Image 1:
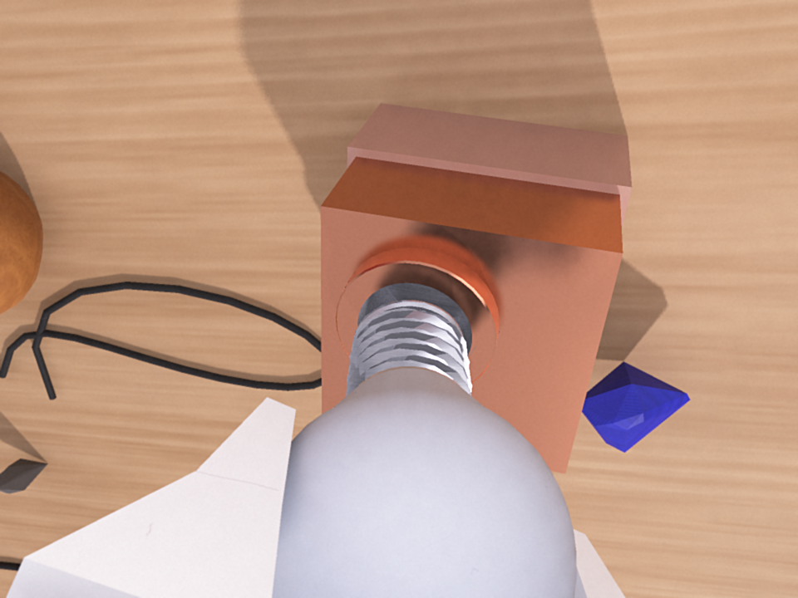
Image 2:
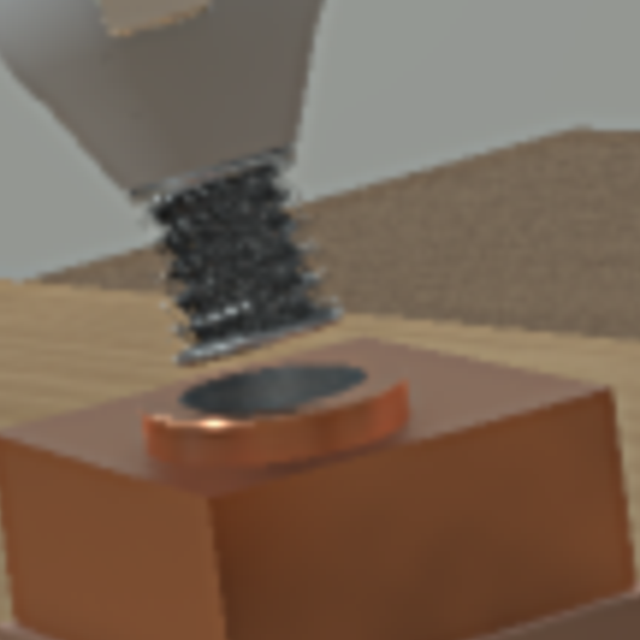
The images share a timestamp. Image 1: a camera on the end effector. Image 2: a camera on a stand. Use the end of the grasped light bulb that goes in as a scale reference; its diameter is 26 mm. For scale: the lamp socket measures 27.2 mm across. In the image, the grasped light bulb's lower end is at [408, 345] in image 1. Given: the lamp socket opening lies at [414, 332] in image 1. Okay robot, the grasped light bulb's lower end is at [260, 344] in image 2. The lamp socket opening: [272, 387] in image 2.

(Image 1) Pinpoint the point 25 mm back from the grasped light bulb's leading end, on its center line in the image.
[409, 418]
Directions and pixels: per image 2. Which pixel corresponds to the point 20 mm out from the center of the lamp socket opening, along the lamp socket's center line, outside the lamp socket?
[254, 249]
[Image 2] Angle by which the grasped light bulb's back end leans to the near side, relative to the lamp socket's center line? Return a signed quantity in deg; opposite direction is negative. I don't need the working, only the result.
-9
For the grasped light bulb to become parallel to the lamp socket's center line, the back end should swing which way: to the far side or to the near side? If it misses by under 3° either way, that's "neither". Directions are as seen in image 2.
Near side
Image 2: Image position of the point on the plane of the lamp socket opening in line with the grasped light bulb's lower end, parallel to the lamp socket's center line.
[266, 388]
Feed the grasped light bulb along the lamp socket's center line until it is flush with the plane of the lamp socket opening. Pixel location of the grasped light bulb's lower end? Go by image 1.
[414, 329]
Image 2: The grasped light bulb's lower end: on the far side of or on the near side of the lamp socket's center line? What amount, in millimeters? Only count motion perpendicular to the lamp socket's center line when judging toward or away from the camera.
0 mm
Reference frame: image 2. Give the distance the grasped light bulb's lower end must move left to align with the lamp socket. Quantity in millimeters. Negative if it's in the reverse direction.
-1
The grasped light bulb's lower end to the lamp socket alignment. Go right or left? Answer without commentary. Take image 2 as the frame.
Right
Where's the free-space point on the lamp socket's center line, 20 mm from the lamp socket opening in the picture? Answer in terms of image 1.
[394, 387]
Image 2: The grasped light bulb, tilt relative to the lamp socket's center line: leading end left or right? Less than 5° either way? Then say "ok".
Right
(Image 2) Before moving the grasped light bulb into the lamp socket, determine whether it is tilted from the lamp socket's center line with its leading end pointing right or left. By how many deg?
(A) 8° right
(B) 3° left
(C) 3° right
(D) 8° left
A
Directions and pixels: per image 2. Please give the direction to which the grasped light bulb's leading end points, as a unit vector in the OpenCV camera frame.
[0.28, 0.96, -0.08]
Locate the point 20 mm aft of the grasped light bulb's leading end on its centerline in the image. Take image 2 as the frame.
[221, 208]
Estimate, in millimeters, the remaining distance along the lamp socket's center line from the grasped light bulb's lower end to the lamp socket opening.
6 mm
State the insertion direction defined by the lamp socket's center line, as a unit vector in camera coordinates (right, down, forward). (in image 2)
[0.13, 0.99, 0.08]
